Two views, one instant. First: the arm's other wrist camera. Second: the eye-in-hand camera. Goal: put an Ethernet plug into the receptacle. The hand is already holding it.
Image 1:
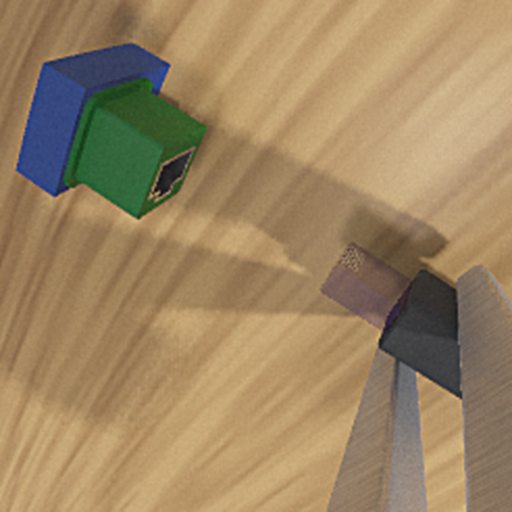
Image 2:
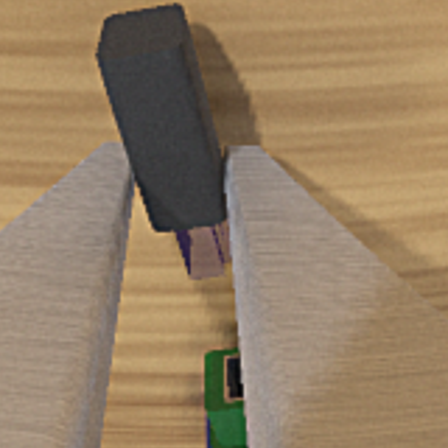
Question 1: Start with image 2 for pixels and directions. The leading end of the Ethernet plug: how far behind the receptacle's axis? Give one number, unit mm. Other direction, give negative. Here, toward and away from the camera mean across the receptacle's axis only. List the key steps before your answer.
Image 2: tip at (208, 257), receptacle at (243, 376)
Image 1: tip at (335, 264), receptacle at (172, 171)
Let g be the gap along the axis, d the offset away from image 2's camera, and s the offset to the right in image 2
s ≈ 0.6 mm
In image 2 it looks 24.5 mm out along the axis: 0.6 g + 0.8 d = 24.5
In image 1 it looks 35.8 mm out along the axis: 0.95 g + 0.23 d + 0.21 s = 35.8
Solving: g = 36.8 mm, d = 3.0 mm
So: 3.0

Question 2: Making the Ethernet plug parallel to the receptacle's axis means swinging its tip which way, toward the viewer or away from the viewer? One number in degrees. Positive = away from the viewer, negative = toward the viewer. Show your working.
If it were straight, the Ethernet plug would be seen about 46° from end-on
It's seen about 46° from end-on
Its tail end leans 46 - 46 = 0°
So: 0

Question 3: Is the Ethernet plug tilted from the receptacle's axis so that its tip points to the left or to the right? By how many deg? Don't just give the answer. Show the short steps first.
Tip at (208, 257)
50 mm back along its center line: (144, 42)
If it were straight, that would be at (144, 42)
The difference has a component of 0.0 px to the left
At about 6.24 px/mm, that's 0.0 / 6.24 = 0.0 mm
Its tail end leans asin(0.0 / 50) = 0° that way
So: 0°
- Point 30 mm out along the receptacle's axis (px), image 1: (300, 253)
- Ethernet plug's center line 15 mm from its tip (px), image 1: (399, 306)
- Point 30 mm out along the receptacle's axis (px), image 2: (215, 292)
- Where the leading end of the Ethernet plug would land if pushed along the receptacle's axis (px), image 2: (242, 365)
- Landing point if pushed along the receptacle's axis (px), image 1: (180, 166)
